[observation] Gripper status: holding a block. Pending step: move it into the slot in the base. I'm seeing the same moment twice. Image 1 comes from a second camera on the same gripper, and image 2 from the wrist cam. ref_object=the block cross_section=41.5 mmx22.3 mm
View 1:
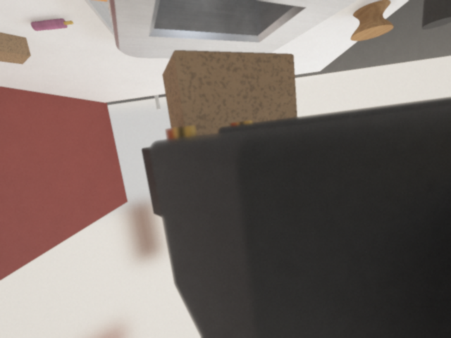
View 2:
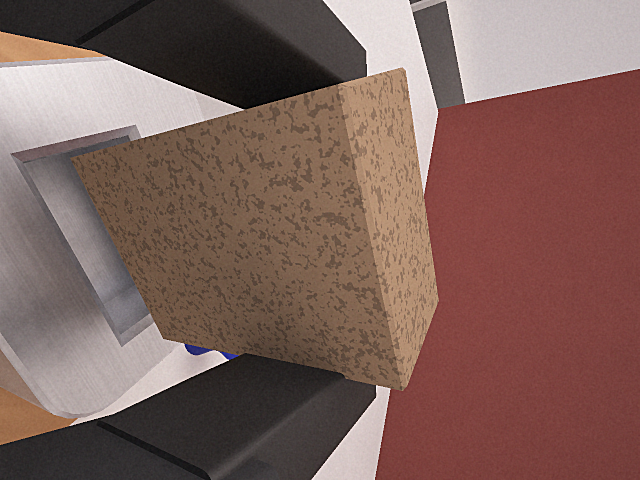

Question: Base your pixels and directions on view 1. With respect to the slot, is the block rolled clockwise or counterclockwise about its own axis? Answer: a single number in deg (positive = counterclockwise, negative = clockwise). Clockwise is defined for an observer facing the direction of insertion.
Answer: 0

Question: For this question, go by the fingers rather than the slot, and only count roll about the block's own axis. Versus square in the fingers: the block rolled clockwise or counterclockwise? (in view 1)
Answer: Counterclockwise

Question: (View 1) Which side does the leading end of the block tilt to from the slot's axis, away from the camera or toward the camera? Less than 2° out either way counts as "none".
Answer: none

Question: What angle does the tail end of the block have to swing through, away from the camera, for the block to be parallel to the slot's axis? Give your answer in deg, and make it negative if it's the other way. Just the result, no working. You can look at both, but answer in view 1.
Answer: 0

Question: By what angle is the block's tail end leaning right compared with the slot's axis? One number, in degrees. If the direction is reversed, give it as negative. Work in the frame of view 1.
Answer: 0

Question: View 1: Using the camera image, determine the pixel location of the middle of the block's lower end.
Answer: (225, 63)

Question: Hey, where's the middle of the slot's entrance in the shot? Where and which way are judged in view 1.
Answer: (223, 22)

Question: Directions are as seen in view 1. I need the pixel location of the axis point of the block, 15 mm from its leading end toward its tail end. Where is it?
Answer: (230, 106)

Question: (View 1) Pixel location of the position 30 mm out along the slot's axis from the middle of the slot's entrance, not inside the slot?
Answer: (233, 112)

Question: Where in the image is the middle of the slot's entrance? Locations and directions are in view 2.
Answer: (128, 233)

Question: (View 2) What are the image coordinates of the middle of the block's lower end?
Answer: (163, 234)

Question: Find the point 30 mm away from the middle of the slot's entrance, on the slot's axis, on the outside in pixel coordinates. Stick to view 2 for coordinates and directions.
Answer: (214, 230)

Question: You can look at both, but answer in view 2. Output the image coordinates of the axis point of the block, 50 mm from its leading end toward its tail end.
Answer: (365, 227)

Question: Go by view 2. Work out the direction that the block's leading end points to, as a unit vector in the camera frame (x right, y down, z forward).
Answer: [-0.85, 0.01, 0.53]

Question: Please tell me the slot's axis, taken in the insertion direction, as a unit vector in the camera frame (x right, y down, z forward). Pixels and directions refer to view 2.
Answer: [-0.85, 0.01, 0.52]

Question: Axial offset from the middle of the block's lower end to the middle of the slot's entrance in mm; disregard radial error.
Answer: 13 mm

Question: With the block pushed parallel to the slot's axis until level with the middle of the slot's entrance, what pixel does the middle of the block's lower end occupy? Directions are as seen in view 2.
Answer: (131, 235)

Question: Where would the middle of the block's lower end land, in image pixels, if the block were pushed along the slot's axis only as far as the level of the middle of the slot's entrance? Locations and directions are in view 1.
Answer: (221, 23)
